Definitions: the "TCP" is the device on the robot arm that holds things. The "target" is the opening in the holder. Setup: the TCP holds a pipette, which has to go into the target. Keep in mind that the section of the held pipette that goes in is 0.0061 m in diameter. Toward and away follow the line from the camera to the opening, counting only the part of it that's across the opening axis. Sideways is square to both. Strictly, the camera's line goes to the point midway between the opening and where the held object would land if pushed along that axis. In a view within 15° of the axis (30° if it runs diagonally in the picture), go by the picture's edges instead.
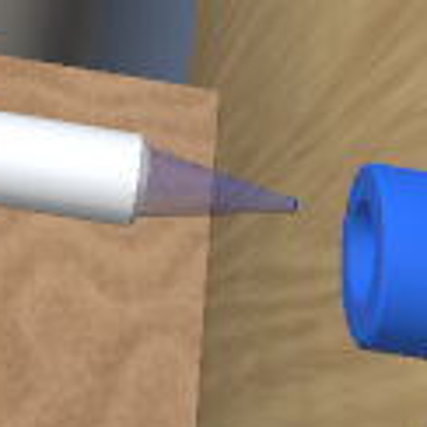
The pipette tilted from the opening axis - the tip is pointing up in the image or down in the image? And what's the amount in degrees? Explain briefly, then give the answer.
Tip at x=295, y=205
20 mm back along its center line: x=95, y=173
If it were straight, that would be at x=95, y=173
The difference has a component of 0.0 px down in the image
At about 11.59 px/mm, that's 0.0 / 11.59 = 0.0 mm
Its rear end leans asin(0.0 / 20) = 0° that way
Final answer: 0 degrees
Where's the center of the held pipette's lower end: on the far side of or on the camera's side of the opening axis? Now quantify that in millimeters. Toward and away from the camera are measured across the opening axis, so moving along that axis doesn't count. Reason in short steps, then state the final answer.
Tip at x=295, y=205, opening at x=360, y=251
Gap along the axis ≈ 5.1 mm
Pushed straight in, it lands at x=346, y=214
Its miss has a component of 16.5 px away from the camera
Scale that way ≈ 2.78 px/mm
Offset = 16.5 / 2.78 = 5.9 mm
Final answer: Far side, 5.9 mm
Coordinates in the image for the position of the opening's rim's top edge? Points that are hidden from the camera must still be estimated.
x=363, y=198
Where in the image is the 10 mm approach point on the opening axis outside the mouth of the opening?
x=254, y=234
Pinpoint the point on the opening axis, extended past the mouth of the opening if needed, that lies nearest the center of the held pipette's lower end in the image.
x=306, y=242
